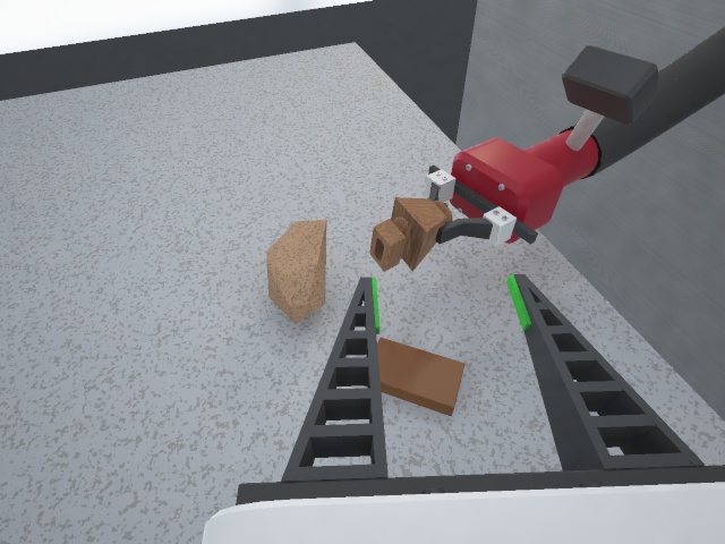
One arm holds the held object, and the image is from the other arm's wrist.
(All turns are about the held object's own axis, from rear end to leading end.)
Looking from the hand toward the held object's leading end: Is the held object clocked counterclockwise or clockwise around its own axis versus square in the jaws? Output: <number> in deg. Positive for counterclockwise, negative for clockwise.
14
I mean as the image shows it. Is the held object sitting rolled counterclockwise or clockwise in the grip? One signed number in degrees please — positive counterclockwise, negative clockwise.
-14
